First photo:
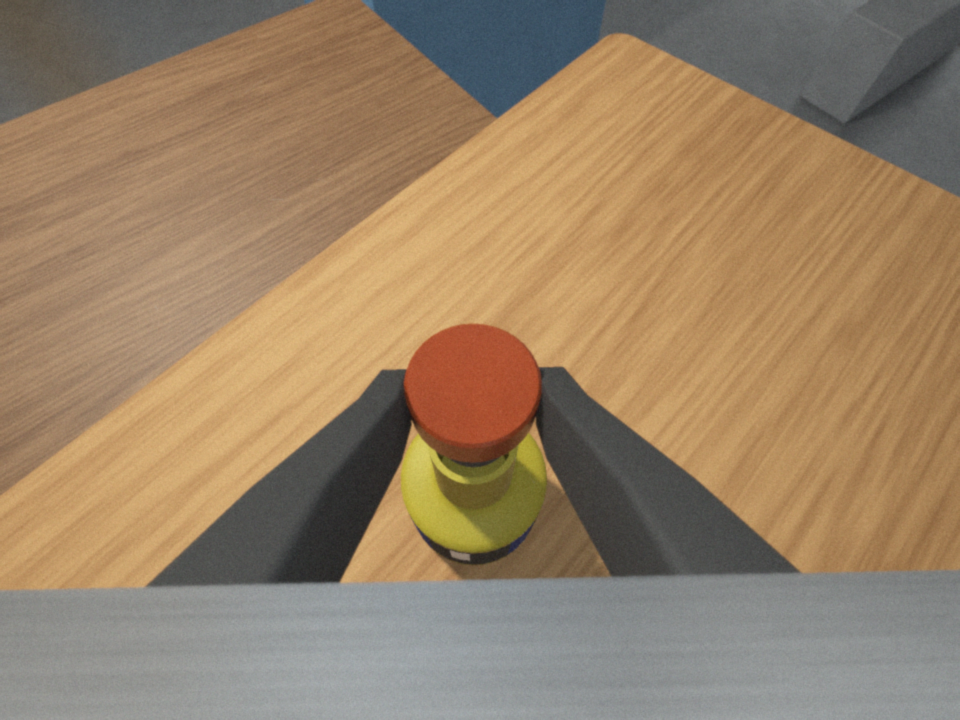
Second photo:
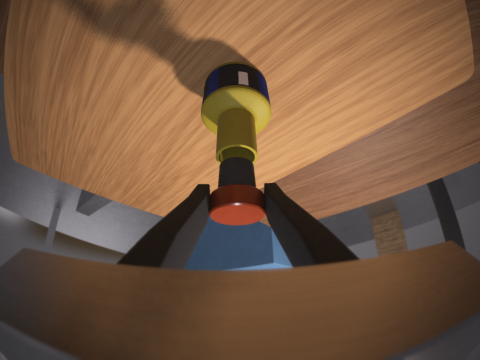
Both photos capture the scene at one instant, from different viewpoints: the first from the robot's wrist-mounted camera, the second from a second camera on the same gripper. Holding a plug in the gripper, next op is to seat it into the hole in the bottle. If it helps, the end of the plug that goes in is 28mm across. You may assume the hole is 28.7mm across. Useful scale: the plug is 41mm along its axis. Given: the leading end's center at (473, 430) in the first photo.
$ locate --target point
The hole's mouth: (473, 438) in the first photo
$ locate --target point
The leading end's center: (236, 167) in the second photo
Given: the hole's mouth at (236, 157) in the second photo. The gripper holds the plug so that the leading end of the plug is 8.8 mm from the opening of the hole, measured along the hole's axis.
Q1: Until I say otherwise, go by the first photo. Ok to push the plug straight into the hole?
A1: Yes. It's lined up and straight, so push it straight in.
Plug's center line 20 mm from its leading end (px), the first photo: (473, 408)
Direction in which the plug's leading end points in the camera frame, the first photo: [0.00, 0.46, 0.89]
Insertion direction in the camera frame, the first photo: [0.00, 0.46, 0.89]
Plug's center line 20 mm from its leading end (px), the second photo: (236, 189)
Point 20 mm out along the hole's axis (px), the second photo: (237, 179)
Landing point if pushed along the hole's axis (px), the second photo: (236, 157)
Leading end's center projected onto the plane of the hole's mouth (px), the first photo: (473, 438)
